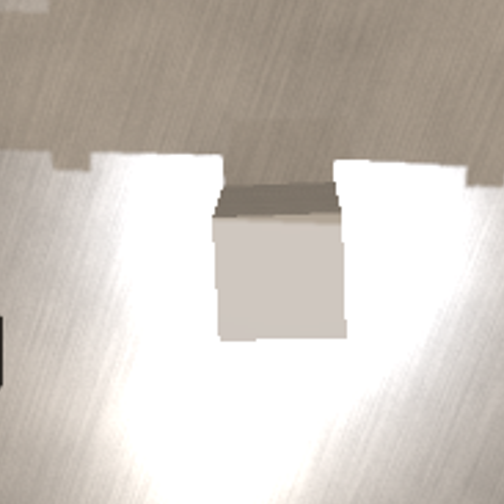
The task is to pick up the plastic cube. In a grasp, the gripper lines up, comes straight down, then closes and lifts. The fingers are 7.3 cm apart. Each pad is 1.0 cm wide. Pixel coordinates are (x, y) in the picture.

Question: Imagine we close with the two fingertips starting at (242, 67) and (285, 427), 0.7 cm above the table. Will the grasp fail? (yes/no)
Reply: no
